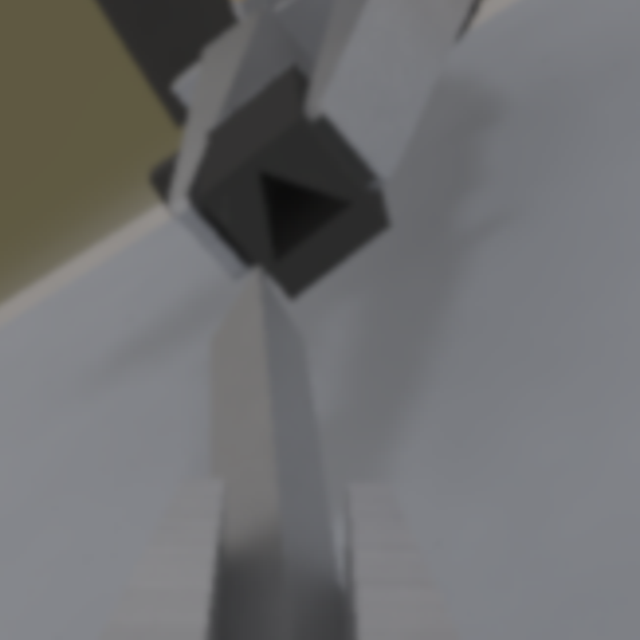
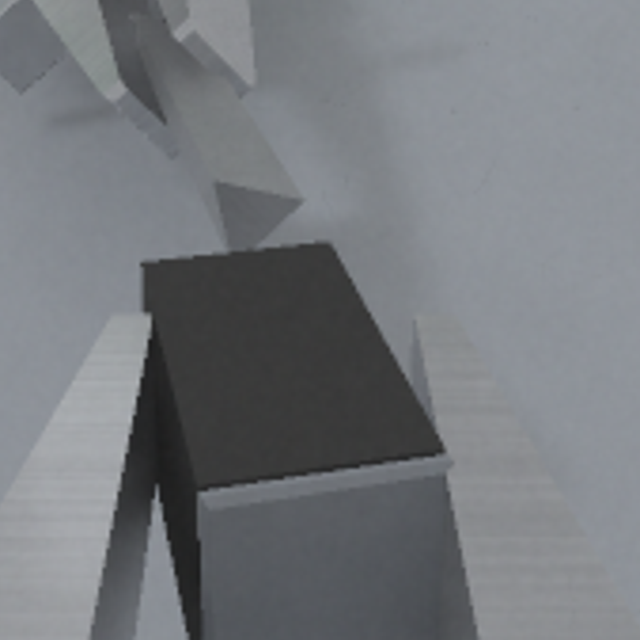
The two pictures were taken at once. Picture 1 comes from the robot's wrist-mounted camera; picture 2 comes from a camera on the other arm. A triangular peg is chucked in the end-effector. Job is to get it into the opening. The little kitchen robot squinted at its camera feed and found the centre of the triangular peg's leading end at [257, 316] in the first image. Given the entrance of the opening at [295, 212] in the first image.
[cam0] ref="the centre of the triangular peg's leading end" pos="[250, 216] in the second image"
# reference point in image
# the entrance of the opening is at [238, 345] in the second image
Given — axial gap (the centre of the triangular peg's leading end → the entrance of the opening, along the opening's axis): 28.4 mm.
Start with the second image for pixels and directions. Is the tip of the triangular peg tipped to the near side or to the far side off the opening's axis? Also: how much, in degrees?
1.3° to the near side
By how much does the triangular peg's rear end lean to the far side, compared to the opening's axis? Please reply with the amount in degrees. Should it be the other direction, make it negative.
1.3
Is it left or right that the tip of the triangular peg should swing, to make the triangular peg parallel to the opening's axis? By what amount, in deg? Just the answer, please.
1.6° left
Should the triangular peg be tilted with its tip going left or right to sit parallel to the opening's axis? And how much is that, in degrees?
1.6° left
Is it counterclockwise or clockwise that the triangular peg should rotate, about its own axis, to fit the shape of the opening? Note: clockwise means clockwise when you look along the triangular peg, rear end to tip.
counterclockwise
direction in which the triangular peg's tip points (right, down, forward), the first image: [-0.05, -0.35, 0.93]
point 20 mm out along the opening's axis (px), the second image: [206, 256]
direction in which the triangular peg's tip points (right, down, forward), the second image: [0.24, 0.29, -0.93]
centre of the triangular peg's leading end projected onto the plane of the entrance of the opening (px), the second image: [303, 334]
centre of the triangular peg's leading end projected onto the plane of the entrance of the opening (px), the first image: [257, 238]
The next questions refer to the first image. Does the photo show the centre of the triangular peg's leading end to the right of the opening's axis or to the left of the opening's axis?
left
